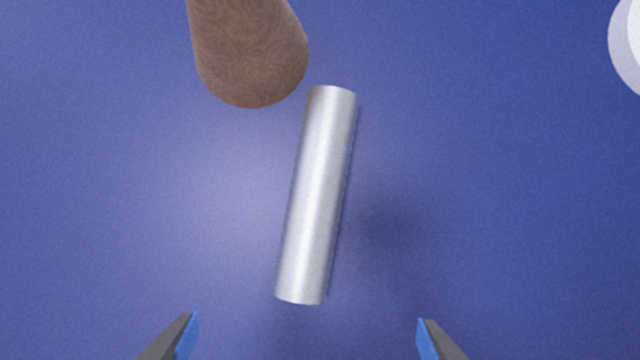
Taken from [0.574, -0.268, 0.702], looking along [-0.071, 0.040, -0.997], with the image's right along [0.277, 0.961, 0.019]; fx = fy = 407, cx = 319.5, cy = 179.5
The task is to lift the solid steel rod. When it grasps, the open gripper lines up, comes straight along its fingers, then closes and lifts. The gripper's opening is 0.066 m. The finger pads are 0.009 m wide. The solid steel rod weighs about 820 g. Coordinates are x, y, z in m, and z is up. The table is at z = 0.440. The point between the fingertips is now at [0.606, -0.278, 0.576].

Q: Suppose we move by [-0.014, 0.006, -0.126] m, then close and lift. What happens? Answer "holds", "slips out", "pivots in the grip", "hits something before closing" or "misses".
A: pivots in the grip
